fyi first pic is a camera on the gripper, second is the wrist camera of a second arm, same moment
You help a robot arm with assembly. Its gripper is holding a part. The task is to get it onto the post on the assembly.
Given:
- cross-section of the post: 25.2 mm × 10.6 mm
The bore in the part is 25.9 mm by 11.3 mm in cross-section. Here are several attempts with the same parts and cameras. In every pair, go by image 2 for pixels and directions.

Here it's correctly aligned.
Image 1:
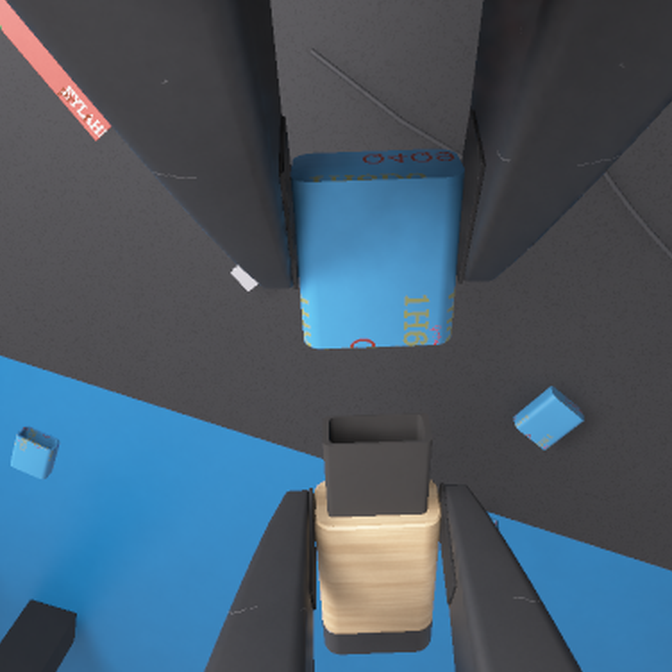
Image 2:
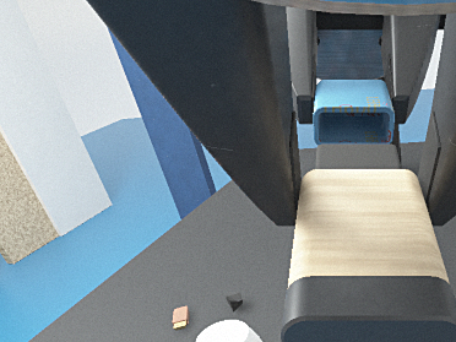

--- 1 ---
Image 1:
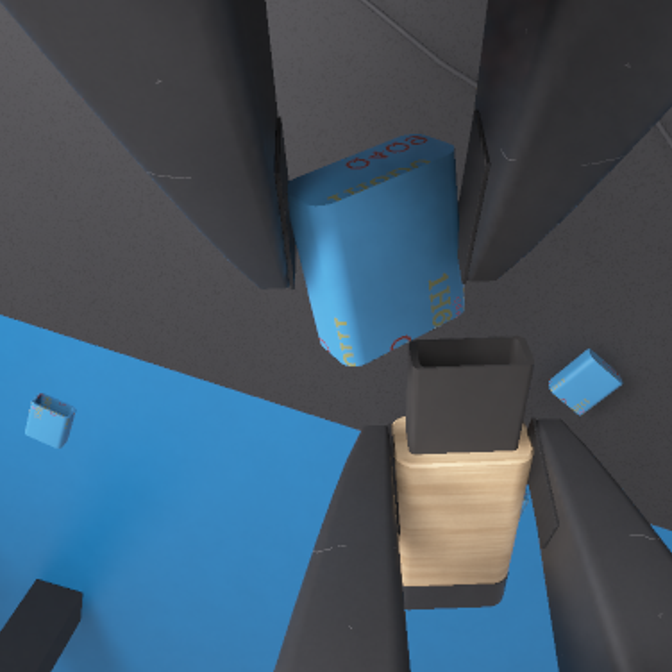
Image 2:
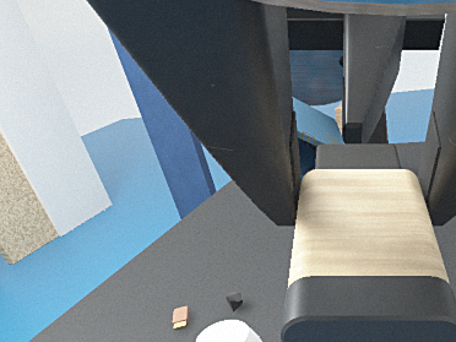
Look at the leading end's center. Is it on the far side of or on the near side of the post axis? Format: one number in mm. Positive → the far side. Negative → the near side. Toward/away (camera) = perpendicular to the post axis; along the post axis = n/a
+3.0

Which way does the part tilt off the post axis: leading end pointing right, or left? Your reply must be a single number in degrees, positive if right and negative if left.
+8

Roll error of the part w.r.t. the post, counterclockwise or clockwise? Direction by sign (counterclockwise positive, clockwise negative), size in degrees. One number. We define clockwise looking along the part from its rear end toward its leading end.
+30

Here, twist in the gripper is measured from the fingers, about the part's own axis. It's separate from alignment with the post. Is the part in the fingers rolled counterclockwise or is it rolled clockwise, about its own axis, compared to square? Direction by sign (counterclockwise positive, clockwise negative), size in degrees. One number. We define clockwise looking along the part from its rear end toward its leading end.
+30

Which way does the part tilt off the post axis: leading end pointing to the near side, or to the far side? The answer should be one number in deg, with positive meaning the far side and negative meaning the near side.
+1

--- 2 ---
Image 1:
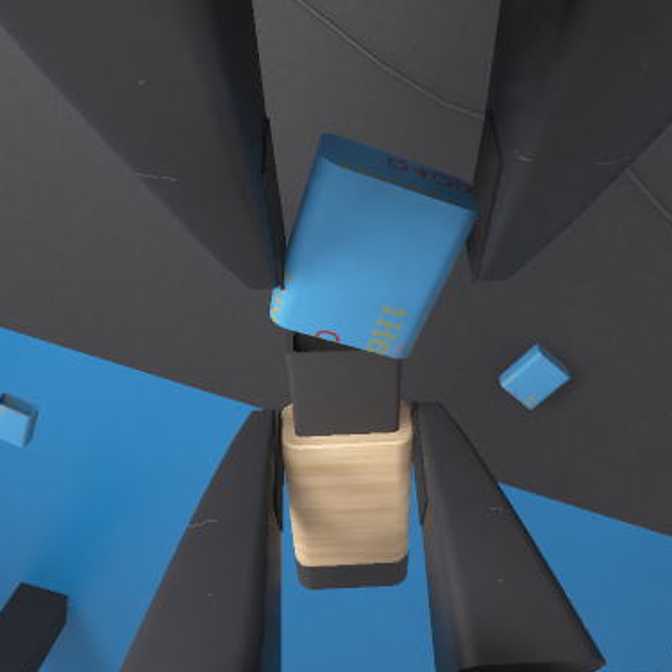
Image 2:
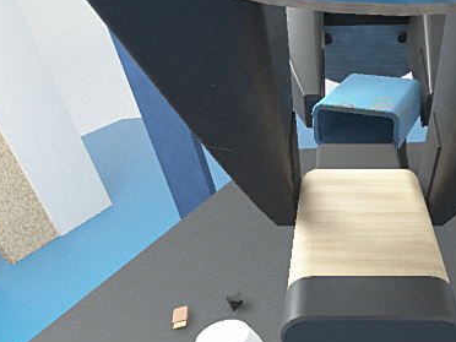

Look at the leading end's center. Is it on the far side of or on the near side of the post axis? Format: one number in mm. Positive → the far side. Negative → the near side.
-6.5

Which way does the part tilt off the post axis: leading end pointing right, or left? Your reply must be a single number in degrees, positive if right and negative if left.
-21

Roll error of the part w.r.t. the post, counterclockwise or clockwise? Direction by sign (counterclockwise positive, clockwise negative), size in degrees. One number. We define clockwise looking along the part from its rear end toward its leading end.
-1

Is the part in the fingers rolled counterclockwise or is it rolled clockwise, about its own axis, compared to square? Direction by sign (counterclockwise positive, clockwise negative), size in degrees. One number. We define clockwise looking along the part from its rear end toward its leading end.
0
